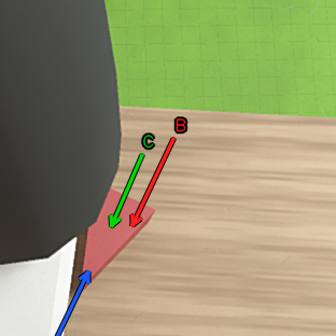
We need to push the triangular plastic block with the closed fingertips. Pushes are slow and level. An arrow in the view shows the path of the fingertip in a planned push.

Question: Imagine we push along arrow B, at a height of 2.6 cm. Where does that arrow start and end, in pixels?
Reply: From (173, 139) to (132, 225)

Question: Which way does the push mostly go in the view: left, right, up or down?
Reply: down

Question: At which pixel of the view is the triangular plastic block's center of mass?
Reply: (108, 231)

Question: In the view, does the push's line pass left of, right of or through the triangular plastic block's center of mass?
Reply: Right of it

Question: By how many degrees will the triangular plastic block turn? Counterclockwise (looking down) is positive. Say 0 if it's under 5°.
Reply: -17
